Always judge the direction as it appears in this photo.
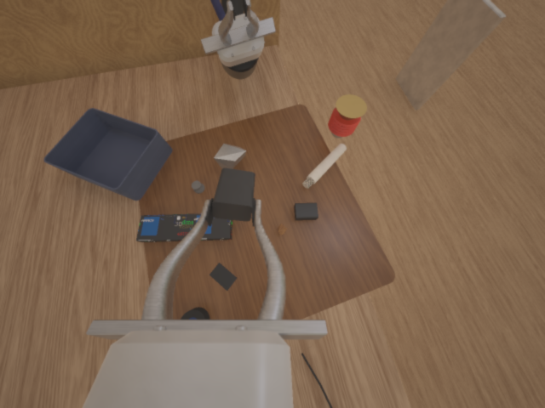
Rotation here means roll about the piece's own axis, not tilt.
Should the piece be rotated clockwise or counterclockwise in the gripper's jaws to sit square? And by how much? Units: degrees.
counterclockwise, 10.8°
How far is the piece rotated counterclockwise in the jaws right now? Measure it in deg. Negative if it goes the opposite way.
-10.8
